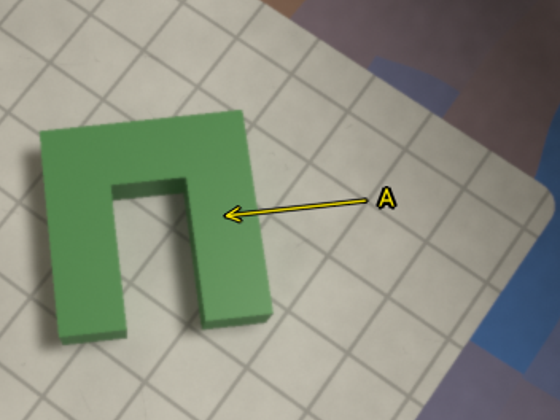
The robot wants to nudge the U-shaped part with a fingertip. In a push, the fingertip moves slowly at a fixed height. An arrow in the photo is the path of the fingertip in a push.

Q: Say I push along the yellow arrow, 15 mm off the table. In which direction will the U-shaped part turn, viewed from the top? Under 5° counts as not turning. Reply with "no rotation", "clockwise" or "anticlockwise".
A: no rotation
